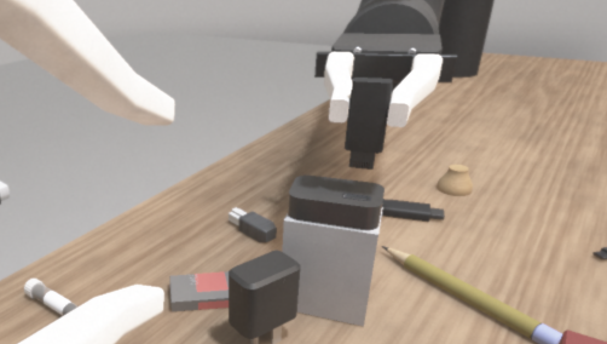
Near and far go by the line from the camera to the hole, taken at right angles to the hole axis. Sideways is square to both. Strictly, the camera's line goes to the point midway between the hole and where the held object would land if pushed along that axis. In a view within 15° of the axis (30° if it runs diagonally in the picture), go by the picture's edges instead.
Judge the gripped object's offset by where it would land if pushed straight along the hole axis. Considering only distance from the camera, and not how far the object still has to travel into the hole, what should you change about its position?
Move it closer to the camera
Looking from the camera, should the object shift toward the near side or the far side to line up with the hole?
Near side
